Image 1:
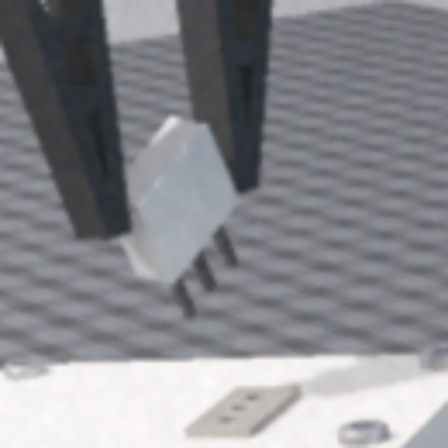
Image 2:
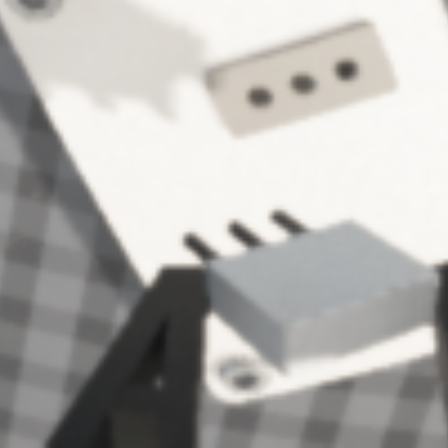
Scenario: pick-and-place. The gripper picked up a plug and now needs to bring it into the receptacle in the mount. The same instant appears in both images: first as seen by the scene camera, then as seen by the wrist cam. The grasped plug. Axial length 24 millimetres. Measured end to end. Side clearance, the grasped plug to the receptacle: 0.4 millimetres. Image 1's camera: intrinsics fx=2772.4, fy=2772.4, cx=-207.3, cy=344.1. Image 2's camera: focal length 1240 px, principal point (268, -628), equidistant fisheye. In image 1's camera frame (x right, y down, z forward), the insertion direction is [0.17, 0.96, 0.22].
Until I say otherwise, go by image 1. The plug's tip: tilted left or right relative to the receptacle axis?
right

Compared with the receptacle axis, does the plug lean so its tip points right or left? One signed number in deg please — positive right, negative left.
12

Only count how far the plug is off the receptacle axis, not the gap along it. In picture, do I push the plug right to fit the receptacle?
Yes

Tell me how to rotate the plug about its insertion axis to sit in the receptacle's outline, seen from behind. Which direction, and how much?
Counterclockwise, 21 degrees

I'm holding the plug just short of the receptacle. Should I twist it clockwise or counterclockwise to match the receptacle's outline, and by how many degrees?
Counterclockwise, 21 degrees.

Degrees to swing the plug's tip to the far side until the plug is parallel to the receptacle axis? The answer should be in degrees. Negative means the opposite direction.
-30

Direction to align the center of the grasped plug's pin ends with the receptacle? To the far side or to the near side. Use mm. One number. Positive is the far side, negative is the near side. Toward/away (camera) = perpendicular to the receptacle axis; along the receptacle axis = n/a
-12.0
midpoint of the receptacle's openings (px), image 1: (243, 406)
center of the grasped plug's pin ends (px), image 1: (210, 288)
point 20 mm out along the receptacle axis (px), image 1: (223, 262)
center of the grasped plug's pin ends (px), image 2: (233, 227)
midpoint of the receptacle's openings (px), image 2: (301, 84)
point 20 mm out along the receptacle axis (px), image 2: (306, 190)
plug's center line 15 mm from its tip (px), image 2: (309, 285)
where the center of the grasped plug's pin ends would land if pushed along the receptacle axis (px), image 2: (236, 153)
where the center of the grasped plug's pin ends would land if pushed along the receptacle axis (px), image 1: (224, 386)

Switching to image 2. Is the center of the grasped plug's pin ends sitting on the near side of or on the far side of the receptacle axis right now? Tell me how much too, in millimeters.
9.8 mm to the far side

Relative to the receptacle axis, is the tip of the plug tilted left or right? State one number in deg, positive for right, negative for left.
-30

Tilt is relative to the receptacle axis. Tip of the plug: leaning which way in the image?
Left
